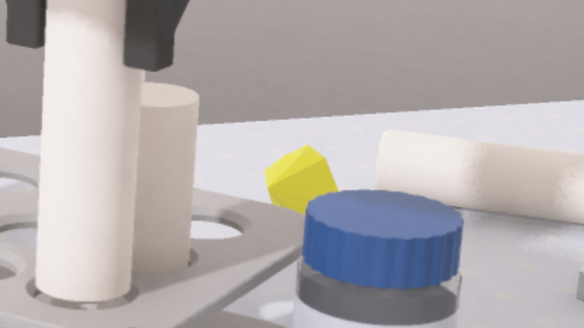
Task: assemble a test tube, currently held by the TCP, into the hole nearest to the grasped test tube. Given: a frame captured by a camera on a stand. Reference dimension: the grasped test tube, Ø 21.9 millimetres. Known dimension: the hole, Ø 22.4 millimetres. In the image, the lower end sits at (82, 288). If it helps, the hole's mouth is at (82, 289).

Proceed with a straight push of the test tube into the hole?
Yes. It's lined up and straight, so guide it straight in.

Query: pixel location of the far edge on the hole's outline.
(83, 273)

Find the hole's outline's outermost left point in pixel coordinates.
(34, 287)

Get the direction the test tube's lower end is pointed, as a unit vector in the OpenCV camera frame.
[-0.05, 0.95, 0.31]

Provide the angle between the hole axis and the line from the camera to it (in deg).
69.6

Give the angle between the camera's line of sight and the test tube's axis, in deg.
69.7

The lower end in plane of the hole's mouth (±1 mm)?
Yes

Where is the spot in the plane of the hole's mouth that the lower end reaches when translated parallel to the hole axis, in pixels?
(82, 289)
